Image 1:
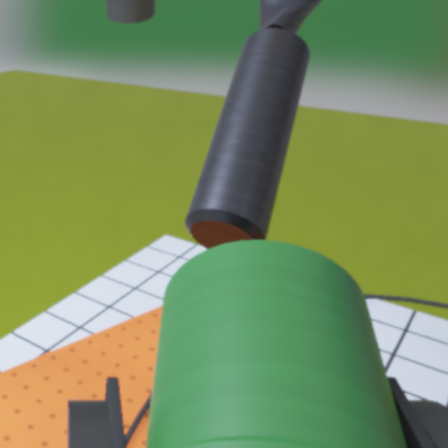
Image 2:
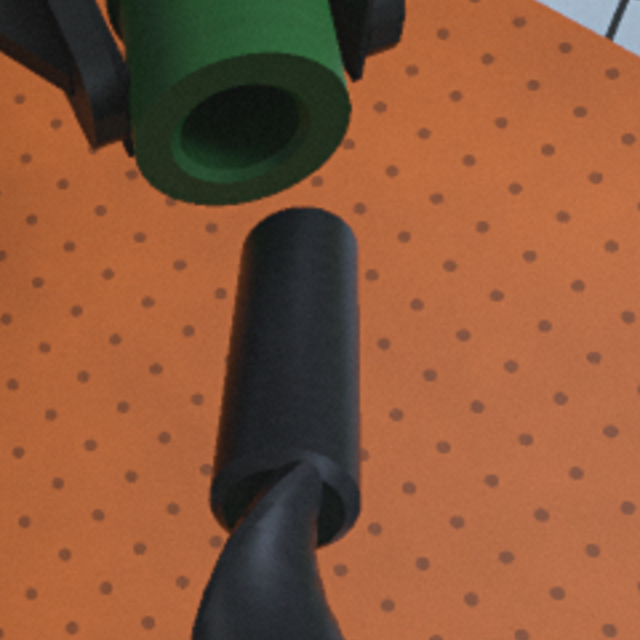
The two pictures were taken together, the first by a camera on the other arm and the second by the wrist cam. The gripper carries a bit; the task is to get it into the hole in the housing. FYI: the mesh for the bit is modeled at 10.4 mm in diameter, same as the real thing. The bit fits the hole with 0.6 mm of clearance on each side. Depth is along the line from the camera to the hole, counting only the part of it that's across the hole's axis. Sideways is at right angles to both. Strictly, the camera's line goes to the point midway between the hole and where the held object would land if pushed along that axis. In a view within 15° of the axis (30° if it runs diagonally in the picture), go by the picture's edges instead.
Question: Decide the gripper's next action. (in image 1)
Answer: Tilt the bit's tail end 14° left and 20° away from the camera, pivoting on its leading end. Shift the bit 4.1 mm right and 1.0 mm towards the camera. Then slide it straight in.

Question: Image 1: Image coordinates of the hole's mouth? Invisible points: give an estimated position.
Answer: (261, 316)

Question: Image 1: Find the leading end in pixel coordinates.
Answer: (222, 239)

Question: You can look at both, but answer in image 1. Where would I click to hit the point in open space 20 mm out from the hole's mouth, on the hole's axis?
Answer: (253, 205)

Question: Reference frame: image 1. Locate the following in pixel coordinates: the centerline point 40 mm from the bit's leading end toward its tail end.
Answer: (280, 36)

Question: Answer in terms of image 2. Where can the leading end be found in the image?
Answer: (298, 250)

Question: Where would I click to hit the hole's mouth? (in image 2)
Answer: (239, 135)

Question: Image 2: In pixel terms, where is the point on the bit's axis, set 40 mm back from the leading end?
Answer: (280, 542)

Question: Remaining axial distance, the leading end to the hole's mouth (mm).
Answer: 14.0 mm

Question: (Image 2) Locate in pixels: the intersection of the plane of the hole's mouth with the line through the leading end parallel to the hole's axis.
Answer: (279, 141)

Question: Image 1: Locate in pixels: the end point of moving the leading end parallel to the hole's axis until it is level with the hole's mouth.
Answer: (221, 320)
